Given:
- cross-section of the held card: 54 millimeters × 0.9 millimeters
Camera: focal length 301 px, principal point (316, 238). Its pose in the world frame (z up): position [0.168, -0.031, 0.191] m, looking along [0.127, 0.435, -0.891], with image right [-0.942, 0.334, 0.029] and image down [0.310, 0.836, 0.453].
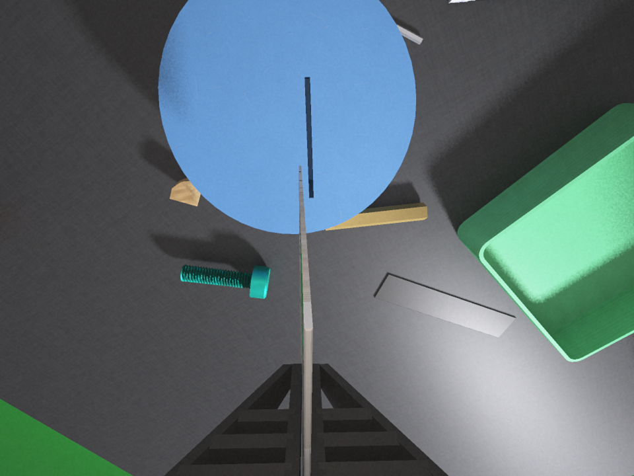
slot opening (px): (309, 142)
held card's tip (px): (300, 233)
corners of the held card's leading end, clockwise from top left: (298, 169), (301, 169), (301, 288), (299, 288)
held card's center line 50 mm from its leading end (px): (302, 315)
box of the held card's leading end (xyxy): [298, 169, 301, 288]
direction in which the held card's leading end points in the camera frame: [-0.06, -0.41, 0.91]
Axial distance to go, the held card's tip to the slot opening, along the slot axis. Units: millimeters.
Hard to tell when looking along the axis: about 29 to 45 mm. A side view would help.
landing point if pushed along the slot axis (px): (301, 198)
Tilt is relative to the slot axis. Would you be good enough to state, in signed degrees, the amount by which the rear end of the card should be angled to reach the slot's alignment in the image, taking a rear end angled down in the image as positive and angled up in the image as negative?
+3°
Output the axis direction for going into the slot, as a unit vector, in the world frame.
[0.00, 0.00, -1.00]
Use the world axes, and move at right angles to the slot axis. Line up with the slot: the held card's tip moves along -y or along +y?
-y
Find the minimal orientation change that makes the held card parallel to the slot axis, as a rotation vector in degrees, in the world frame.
[-2, 3, 0]
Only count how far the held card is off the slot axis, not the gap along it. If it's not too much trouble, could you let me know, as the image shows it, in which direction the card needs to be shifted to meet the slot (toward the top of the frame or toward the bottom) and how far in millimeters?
Toward the top of the frame, 28 mm
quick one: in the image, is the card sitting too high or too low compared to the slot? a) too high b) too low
b
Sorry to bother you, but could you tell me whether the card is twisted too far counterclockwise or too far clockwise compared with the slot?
Clockwise
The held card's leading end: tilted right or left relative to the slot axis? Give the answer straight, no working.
left
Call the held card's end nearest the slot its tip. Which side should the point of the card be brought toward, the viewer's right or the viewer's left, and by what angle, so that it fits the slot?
The viewer's right, 2°
